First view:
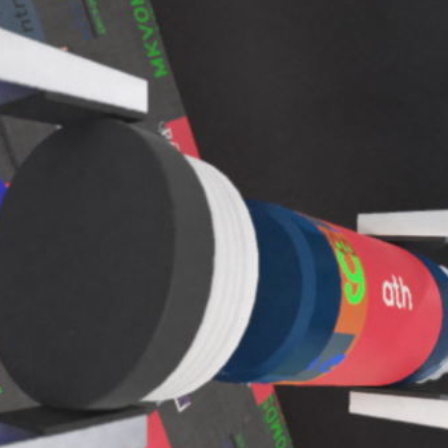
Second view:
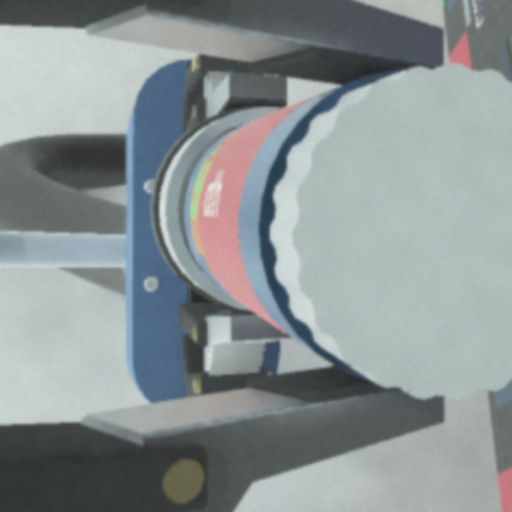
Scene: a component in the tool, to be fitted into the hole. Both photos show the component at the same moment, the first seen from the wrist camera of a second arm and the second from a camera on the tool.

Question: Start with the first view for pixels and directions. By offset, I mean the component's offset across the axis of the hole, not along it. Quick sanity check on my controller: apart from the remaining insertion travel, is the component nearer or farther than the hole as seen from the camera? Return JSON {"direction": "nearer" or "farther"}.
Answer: {"direction": "nearer"}
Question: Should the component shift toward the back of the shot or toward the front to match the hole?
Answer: Toward the back
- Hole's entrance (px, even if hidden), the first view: (155,276)
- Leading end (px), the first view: (227,288)
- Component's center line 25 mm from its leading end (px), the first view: (288,299)
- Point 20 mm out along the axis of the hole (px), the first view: (215,286)
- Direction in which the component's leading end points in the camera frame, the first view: [-0.70, -0.13, -0.70]
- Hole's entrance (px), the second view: (271,209)
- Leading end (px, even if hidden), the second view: (281,212)
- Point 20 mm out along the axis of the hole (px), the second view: (290,211)
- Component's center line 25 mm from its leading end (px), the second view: (309,215)
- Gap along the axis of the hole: 21.5 mm
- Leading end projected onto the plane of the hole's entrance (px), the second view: (262,210)
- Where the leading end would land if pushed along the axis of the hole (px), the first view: (163,277)
